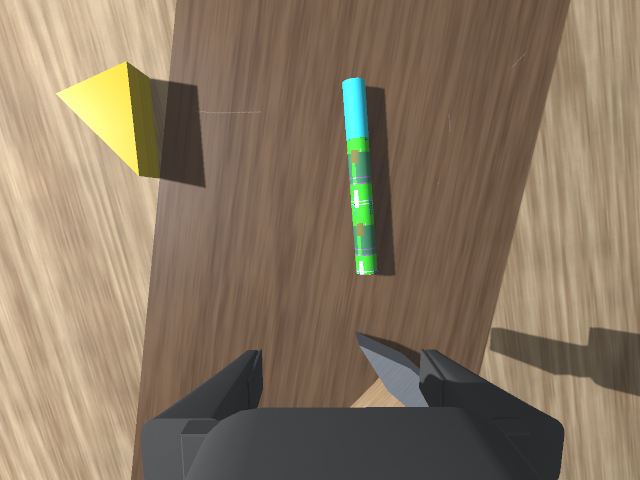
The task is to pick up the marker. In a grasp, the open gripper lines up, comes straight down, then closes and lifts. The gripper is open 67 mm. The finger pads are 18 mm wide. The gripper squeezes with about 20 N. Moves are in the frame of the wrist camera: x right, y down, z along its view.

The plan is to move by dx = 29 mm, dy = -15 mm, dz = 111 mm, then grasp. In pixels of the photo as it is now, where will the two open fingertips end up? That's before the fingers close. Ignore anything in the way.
(325, 291) and (411, 291)

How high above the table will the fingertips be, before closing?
10 mm

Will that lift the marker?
No.

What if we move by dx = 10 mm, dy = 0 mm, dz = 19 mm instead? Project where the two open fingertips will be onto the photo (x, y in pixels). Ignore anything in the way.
(289, 353) and (427, 352)

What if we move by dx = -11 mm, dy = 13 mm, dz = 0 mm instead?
(237, 400) and (394, 399)
